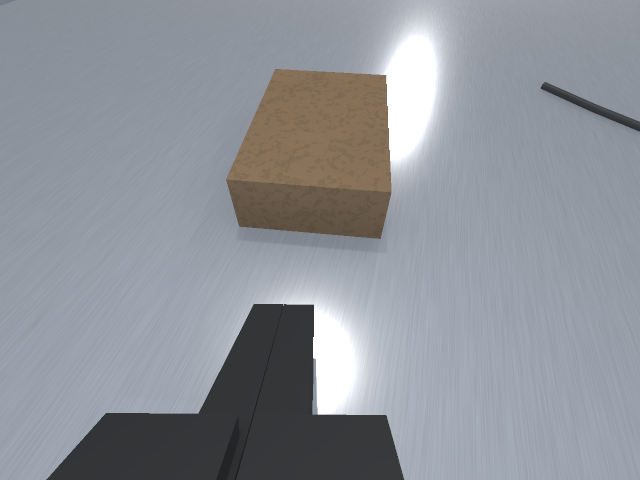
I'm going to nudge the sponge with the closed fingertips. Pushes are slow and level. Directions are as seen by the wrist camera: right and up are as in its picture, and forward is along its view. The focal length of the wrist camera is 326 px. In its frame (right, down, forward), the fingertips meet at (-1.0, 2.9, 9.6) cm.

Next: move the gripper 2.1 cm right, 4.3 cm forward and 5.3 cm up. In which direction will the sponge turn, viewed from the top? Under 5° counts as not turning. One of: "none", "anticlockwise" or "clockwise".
anticlockwise
